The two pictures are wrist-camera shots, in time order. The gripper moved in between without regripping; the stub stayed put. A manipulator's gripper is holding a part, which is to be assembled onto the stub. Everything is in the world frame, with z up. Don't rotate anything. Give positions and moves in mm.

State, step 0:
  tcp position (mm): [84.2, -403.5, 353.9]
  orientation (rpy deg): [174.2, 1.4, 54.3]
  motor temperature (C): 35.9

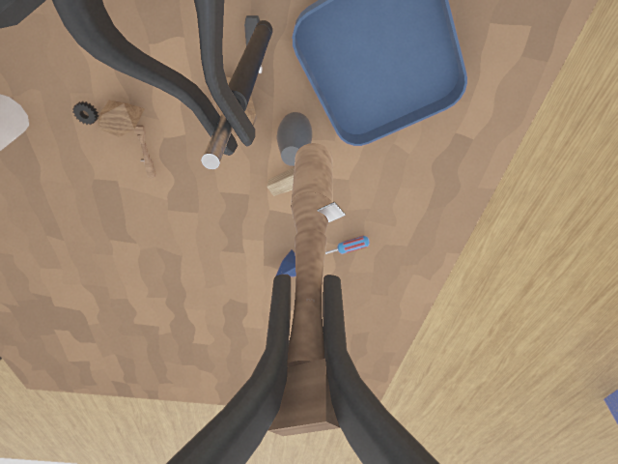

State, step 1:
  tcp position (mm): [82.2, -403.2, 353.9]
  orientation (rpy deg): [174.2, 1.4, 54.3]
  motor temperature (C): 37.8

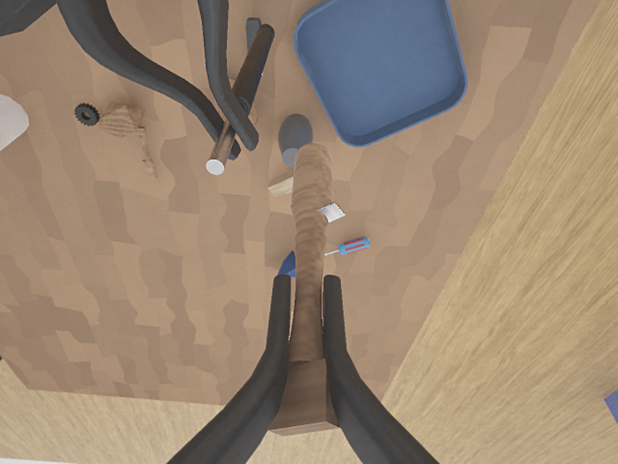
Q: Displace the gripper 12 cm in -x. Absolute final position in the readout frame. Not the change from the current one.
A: [-37.8, -403.2, 353.9]
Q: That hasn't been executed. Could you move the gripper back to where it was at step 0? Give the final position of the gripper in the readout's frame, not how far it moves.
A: [84.2, -403.5, 353.9]
